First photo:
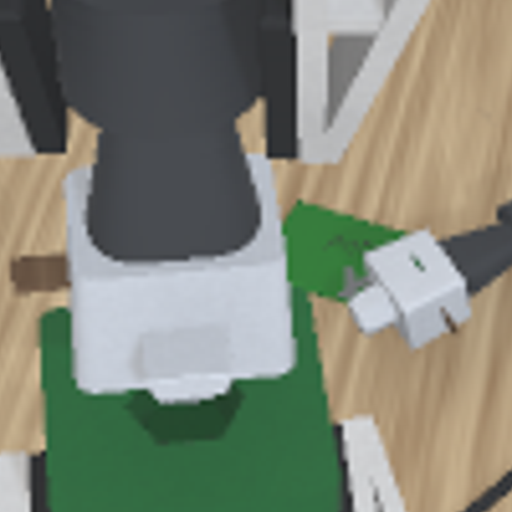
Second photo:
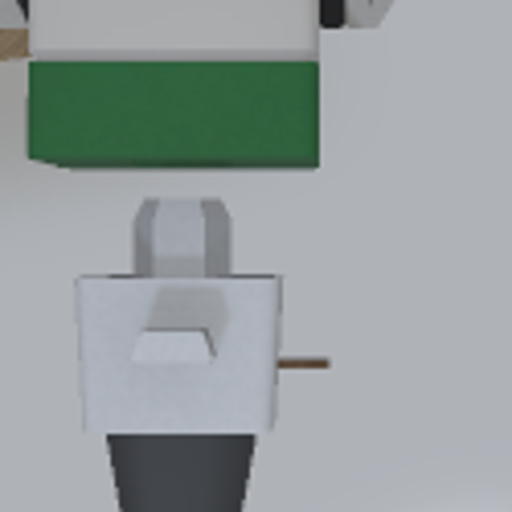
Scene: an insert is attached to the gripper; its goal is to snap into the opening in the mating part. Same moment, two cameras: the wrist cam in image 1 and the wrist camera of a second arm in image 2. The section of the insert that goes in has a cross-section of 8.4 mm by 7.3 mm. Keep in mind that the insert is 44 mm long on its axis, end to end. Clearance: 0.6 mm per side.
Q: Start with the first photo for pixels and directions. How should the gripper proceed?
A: It's lined up and straight, so slide it straight in.

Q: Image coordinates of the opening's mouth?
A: (185, 397)

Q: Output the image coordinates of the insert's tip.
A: (183, 374)

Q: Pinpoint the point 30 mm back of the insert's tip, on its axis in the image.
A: (166, 110)

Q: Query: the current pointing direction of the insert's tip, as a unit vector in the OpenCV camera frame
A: [-0.03, 0.64, 0.77]

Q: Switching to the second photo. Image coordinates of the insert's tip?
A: (182, 199)

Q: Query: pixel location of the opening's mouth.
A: (182, 163)

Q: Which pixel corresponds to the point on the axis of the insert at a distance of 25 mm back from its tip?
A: (181, 494)

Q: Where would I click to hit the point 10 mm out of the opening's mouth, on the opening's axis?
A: (182, 281)

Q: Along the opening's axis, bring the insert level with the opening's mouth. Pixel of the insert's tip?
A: (182, 163)

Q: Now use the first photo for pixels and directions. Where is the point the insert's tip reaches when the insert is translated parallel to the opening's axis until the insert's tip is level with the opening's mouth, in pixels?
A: (185, 396)
